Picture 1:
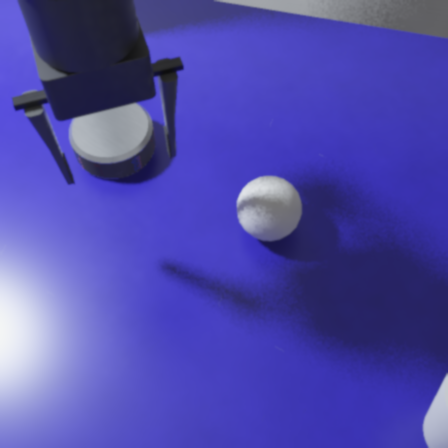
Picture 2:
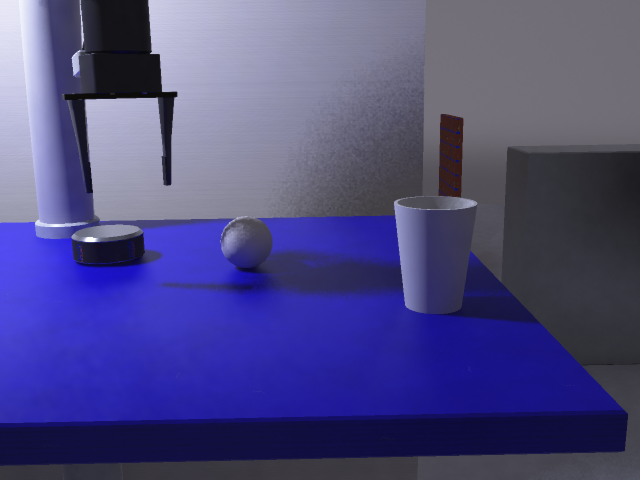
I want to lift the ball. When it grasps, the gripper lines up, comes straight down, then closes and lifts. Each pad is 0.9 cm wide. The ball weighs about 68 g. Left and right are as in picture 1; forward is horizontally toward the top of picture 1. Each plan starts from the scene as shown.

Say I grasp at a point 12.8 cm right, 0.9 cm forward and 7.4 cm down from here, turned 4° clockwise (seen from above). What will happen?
It's held firmly, and lifts cleanly.

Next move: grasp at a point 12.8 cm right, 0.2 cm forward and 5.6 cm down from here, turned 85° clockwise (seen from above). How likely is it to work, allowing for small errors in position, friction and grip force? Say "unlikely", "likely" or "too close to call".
too close to call

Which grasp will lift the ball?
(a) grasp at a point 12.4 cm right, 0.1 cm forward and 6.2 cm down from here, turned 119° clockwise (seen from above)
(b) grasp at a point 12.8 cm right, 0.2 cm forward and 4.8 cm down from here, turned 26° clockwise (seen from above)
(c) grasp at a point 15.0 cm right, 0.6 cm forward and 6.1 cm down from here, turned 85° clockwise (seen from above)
(a)
